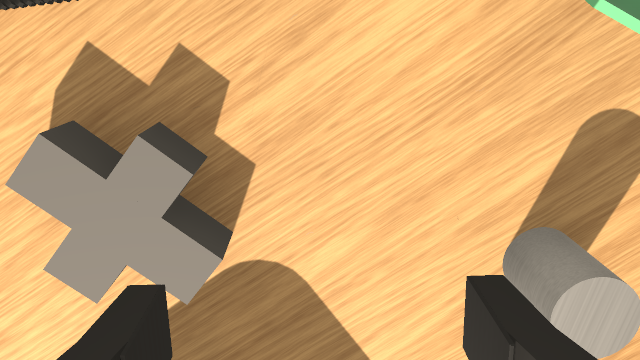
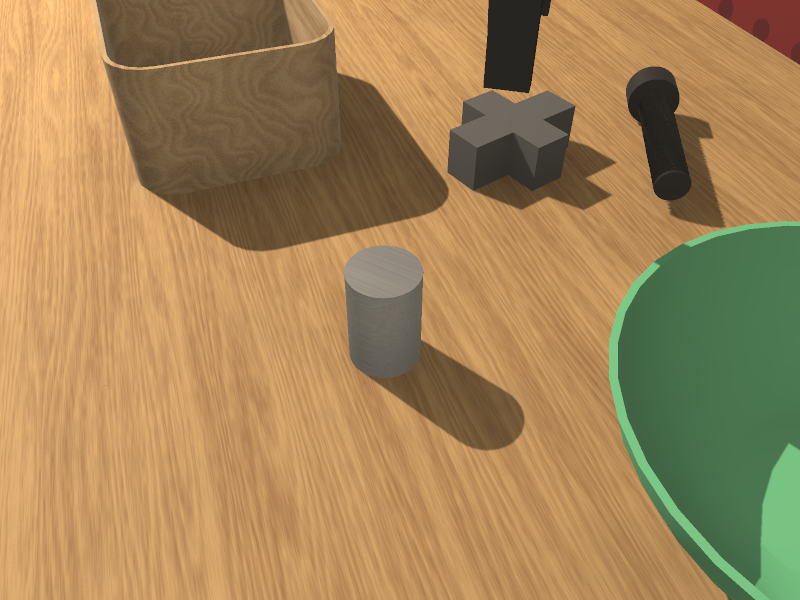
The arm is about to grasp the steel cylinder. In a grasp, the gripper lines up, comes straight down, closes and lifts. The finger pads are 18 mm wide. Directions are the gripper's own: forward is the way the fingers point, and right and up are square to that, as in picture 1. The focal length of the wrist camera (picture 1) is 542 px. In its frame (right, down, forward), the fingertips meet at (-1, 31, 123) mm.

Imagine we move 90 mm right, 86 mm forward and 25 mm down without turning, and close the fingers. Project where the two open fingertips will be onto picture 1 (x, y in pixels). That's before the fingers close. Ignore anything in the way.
(459, 257) and (627, 253)

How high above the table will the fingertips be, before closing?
17 mm

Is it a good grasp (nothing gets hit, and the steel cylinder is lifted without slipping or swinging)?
Yes.

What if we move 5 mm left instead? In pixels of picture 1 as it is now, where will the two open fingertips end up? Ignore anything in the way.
(145, 321) and (440, 312)
